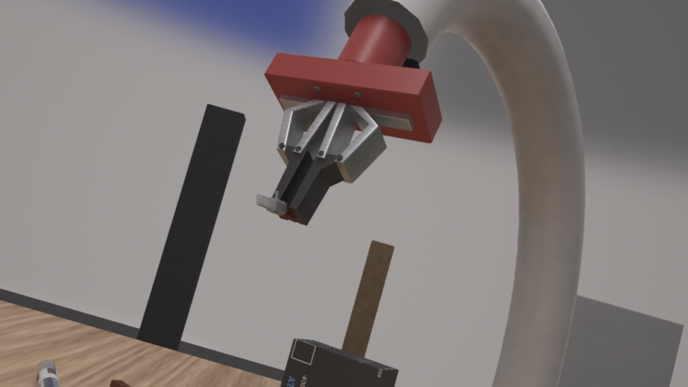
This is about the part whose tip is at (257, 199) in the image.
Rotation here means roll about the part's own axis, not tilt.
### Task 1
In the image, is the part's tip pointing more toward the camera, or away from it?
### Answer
toward
